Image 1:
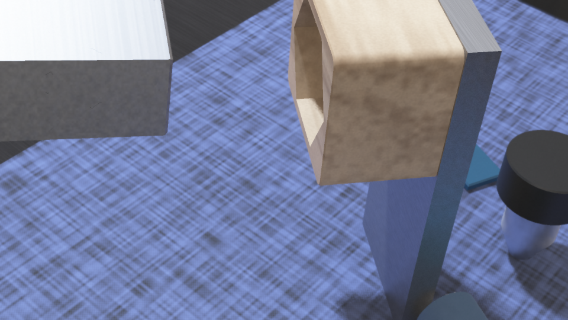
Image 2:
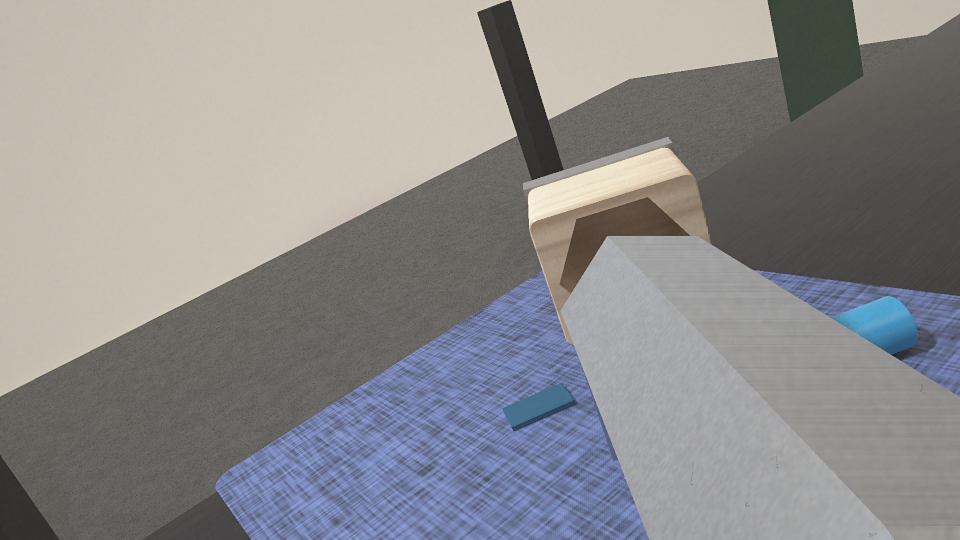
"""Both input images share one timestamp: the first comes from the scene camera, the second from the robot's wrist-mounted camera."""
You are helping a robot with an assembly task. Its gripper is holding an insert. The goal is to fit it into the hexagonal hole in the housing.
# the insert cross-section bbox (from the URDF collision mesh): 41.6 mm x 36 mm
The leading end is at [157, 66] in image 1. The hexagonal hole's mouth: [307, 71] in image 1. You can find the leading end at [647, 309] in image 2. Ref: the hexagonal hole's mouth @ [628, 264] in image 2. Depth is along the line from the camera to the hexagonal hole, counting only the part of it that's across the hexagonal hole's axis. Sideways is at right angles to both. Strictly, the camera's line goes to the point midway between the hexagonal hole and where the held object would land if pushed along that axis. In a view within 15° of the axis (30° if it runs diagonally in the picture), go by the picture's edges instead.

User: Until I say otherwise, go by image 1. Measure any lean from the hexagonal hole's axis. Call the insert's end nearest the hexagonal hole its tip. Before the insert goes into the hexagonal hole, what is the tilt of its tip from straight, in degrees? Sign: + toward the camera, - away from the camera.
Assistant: -9°
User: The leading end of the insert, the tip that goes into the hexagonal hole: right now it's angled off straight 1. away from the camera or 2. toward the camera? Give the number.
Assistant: 1
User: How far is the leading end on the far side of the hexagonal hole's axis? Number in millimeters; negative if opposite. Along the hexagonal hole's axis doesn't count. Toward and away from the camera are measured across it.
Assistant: -3.0
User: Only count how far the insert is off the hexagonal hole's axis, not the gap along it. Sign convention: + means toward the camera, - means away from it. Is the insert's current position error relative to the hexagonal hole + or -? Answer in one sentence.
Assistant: The error is +.
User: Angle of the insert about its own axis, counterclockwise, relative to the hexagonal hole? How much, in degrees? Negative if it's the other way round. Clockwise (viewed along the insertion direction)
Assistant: -19
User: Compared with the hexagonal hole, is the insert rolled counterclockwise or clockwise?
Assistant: Clockwise
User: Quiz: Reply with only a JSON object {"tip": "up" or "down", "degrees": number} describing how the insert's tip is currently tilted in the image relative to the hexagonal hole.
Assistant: {"tip": "down", "degrees": 3}
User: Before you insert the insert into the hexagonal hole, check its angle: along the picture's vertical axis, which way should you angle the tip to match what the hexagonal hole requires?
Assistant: Up
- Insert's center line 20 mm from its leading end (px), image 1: [78, 67]
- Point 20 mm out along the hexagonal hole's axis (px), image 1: [234, 75]
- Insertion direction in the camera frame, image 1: [0.98, -0.07, 0.17]
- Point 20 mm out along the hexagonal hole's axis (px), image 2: [638, 292]
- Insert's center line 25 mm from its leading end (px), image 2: [675, 344]
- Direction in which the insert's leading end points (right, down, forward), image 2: [0.00, -0.23, 0.97]
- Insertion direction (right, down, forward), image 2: [0.05, -0.38, 0.92]
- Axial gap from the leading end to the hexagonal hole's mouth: 40.5 mm
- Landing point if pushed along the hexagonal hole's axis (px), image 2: [624, 250]
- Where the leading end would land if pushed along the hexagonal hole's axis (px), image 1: [309, 57]
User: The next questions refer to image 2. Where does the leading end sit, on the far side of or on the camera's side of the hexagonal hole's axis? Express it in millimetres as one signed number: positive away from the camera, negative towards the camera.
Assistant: -4.7
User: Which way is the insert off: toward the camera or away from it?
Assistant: Toward the camera, 4.7 mm.
